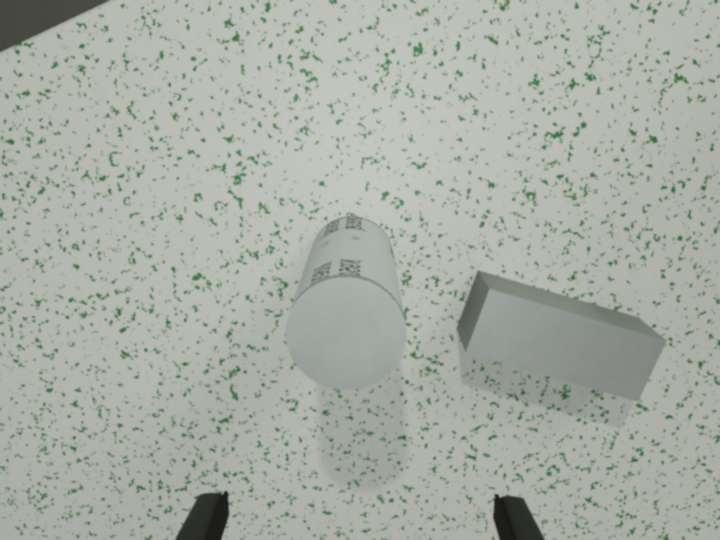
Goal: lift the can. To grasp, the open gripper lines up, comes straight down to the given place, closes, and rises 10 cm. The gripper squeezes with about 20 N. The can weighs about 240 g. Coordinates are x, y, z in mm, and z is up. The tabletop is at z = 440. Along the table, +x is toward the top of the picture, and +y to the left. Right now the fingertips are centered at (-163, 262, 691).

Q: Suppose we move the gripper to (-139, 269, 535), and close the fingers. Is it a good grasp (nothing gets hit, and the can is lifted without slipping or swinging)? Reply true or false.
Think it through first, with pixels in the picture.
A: Open fingertips: (279, 256) and (419, 257)
Their height above the table: 95 mm
Way in: clear.
The fingers overlap it by 39 mm from their tips.
They meet a corner or a slope.
That's too steep for friction to hold.
Answer: false

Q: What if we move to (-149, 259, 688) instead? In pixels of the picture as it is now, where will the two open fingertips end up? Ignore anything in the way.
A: (240, 446) and (506, 449)

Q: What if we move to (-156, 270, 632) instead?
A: (241, 377) and (438, 379)

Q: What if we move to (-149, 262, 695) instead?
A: (222, 462) and (500, 465)

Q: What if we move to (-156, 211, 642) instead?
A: (414, 390) and (621, 392)

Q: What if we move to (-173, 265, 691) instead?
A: (220, 535) and (480, 538)
